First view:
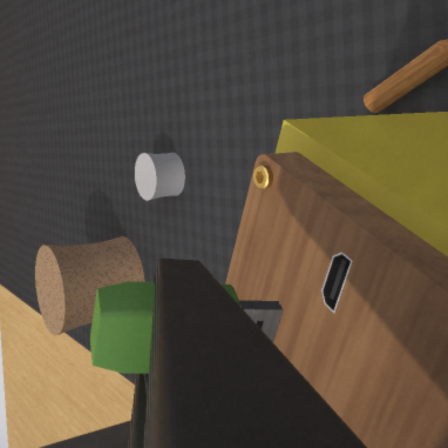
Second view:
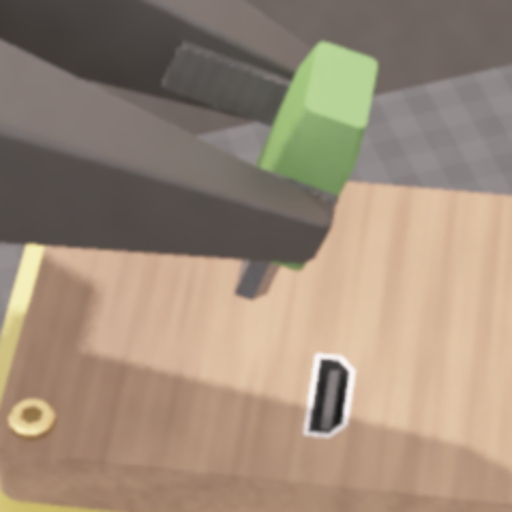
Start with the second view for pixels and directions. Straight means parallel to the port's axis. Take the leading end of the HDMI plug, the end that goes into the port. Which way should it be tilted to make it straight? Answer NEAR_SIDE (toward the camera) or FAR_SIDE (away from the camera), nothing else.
NEAR_SIDE
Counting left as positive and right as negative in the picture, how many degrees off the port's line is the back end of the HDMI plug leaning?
-18°
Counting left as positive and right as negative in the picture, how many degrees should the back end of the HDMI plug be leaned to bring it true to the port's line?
18°
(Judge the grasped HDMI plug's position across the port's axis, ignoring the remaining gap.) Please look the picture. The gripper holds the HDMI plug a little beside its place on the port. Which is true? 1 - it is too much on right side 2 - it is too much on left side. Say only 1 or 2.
2
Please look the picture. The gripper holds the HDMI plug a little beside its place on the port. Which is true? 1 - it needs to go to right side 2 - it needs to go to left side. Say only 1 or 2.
1
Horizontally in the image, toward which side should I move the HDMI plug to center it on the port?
The right.
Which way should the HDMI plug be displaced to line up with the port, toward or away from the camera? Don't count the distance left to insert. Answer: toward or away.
toward
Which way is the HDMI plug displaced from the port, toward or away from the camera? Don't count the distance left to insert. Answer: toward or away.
away
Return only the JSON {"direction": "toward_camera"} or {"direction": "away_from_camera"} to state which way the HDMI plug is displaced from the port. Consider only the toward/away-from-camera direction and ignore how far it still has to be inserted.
{"direction": "away_from_camera"}
